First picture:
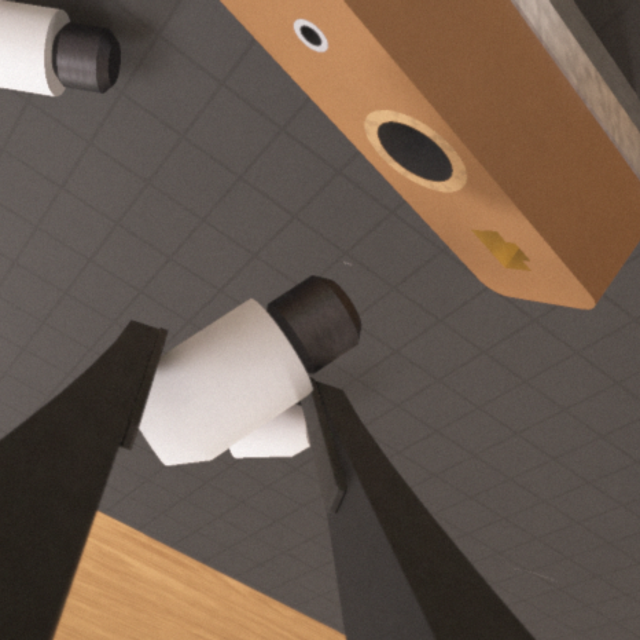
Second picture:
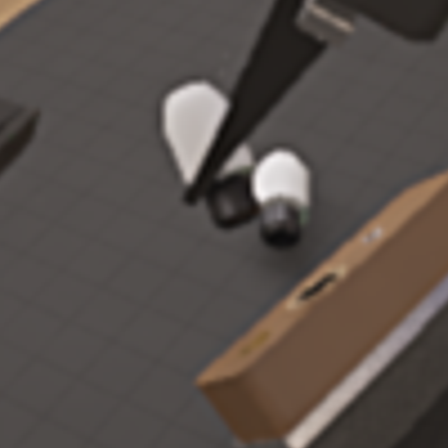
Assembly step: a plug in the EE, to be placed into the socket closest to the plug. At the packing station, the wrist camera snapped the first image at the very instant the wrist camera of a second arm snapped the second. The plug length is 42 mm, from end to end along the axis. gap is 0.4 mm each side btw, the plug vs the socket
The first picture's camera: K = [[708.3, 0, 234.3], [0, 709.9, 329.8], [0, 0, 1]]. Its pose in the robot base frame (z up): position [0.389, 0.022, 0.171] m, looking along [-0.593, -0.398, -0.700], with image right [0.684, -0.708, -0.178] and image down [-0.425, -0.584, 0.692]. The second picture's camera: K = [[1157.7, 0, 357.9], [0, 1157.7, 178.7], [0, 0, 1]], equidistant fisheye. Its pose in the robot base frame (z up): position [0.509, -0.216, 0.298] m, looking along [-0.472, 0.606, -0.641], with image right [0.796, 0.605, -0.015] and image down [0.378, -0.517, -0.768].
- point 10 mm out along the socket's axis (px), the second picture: (297, 260)
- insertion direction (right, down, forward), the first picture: [0.60, -0.79, 0.10]
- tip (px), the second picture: (241, 223)
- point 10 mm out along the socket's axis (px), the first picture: (382, 195)
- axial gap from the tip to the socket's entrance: 28.8 mm
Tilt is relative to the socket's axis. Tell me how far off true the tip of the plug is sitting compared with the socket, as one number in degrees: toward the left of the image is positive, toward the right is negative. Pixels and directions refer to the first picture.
-20°
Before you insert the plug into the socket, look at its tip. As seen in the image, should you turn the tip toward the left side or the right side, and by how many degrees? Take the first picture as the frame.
The left side, 20 degrees
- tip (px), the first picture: (344, 303)
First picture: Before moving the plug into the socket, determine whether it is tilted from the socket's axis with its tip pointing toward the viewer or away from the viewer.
away
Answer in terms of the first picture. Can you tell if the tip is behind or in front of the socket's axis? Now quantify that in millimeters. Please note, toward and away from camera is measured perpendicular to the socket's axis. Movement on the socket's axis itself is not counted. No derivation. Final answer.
behind, 4.9 mm
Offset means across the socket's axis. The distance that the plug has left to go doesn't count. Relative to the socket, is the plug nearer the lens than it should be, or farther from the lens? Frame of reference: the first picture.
Farther
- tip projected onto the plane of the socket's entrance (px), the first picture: (434, 180)
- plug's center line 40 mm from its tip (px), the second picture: (190, 101)
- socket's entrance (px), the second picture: (316, 287)
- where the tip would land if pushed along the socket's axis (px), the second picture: (297, 302)
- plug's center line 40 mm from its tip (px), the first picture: (157, 426)
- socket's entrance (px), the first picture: (414, 152)
